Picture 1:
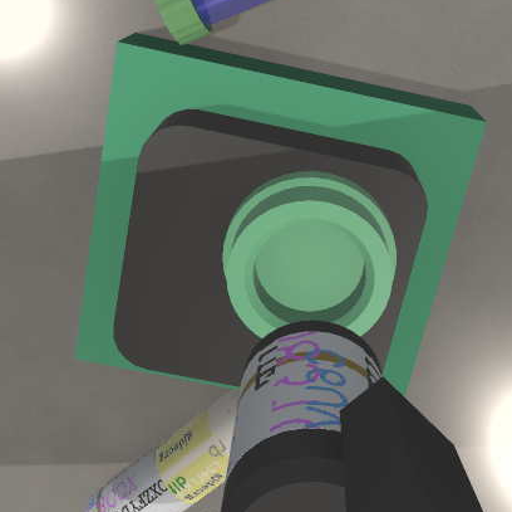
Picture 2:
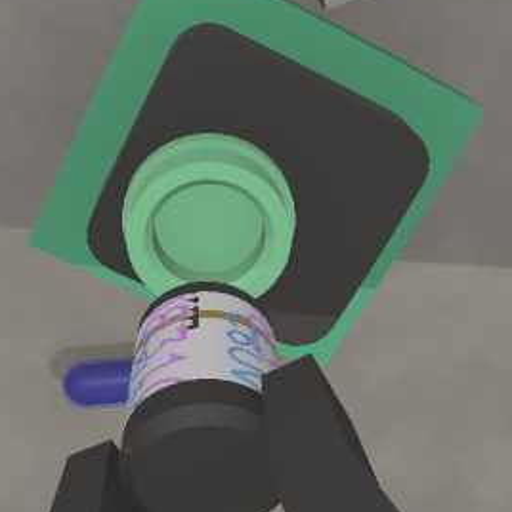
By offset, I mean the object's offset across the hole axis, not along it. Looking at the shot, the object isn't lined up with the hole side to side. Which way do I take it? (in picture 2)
Right

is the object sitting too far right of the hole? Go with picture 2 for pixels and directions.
no

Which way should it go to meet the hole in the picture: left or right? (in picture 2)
Right
